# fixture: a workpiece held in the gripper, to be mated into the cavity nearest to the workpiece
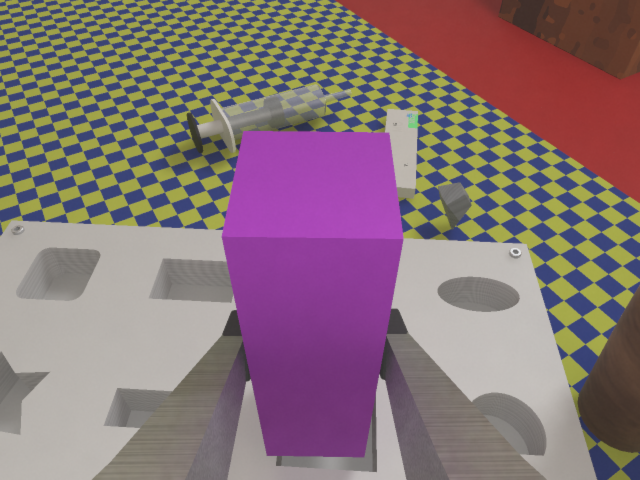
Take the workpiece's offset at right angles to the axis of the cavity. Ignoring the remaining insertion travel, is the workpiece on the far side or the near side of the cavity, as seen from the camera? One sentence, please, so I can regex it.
It is on the far side.
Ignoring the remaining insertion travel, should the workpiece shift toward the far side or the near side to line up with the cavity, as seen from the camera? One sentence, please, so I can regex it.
It should shift toward the near side.
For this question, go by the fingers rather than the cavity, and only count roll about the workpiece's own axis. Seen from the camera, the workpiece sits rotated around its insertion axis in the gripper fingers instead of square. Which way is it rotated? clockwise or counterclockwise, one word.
clockwise
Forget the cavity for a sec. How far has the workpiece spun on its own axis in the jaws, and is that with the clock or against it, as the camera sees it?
2 degrees with the clock
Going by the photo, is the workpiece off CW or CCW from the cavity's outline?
It's off 3° CCW.
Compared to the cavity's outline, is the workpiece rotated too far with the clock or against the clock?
against
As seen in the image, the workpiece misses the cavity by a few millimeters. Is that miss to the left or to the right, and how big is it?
To the left, 3.5 mm
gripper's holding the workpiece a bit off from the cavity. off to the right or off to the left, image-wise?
to the left
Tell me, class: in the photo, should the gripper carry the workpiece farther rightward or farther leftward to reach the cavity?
It should carry it farther rightward.
